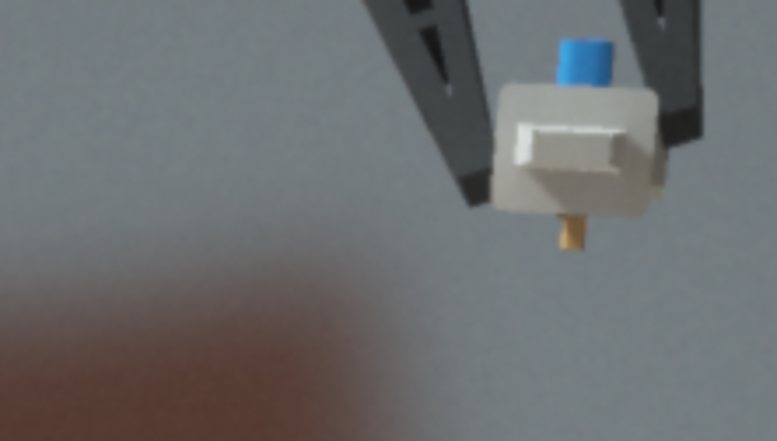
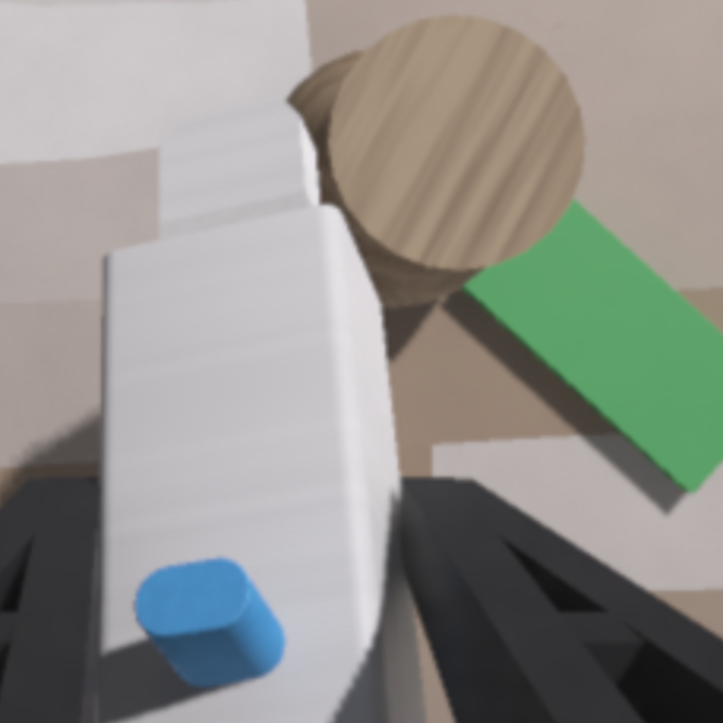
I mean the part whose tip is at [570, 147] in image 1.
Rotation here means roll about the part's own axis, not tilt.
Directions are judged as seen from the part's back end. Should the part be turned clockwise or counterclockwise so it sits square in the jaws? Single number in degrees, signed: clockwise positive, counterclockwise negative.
20
